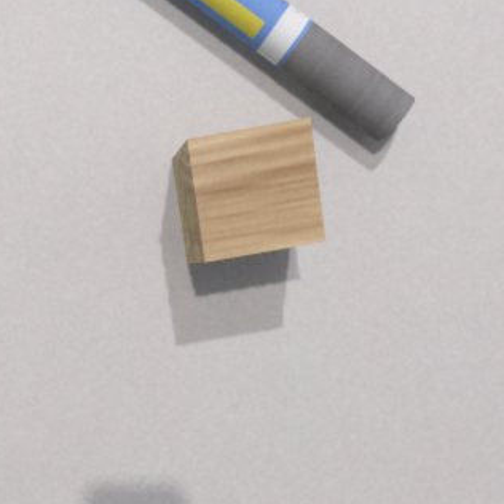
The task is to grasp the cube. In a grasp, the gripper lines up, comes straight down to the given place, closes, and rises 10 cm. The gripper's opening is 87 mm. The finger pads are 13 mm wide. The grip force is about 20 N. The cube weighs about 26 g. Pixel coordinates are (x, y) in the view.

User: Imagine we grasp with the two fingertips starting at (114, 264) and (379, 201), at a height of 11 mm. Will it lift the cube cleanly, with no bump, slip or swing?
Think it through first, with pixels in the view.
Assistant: Way in: clear.
The fingers overlap it by 24 mm from their tips.
Width at the pads: 35 mm
Once gripped, the pads press on it head-on.
Weight: about 26 g
Center of mass: (243, 197), 13 mm horizontally from the middle of where it's gripped
The pads can hold that.
Answer: Yes.
